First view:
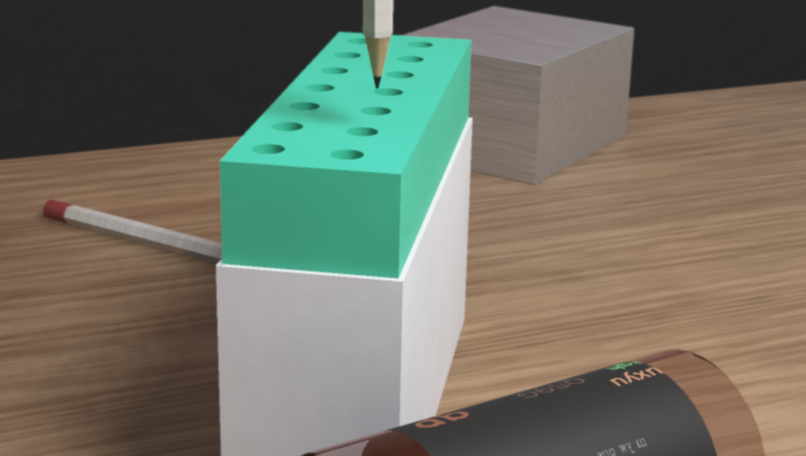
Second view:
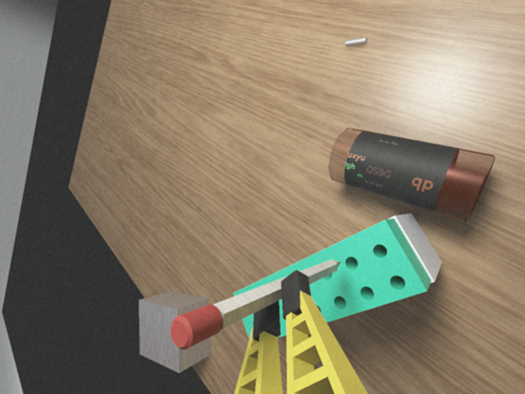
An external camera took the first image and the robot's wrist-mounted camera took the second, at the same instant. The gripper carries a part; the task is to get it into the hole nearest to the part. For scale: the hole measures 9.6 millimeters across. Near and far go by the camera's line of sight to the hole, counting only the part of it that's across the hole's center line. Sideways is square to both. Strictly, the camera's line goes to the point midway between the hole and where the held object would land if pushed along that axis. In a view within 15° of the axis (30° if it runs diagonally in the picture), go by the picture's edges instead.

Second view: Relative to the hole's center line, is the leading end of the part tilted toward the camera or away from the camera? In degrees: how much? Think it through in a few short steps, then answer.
If it were straight, the part would be seen about 24° from end-on
It's seen about 20° from end-on
Its rear end leans 24 - 20 = 4° toward the camera, so its leading end points away from the camera
Answer: 4° away

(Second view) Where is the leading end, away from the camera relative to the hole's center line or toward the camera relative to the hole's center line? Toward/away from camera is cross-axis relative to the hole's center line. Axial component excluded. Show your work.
The second view: leading end at (339, 262), hole at (351, 263)
The first view: leading end at (377, 88), hole at (362, 131)
Let g be the gap along the axis, d the offset away from the second view's camera, and s the offset downward in the second view
s ≈ -3.9 mm
In the second view it looks 7.2 mm out along the axis: 0.37 g + 0.93 d + 0.02 s = 7.2
In the first view it looks 12.8 mm out along the axis: 0.96 g + 0.29 d + 0.04 s = 12.8
Solving: g = 12.7 mm, d = 2.8 mm
Answer: away

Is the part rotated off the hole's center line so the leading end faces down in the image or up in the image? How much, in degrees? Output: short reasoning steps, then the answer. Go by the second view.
Leading end at (339, 262)
50 mm back along its center line: (311, 275)
If it were straight, that would be at (307, 277)
The difference has a component of 0.2 px up in the image
At about 1.85 px/mm, that's 0.2 / 1.85 = 0.1 mm
Its rear end leans asin(0.1 / 50) = 0° that way
Answer: 0°
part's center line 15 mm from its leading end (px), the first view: (377, 39)
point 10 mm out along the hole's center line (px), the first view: (362, 99)
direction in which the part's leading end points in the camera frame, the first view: [-0.02, 0.91, 0.41]
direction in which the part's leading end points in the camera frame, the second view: [0.55, 0.06, 0.83]
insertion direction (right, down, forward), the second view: [0.60, 0.03, 0.80]
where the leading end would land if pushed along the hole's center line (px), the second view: (345, 259)
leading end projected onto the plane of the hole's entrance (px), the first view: (376, 129)
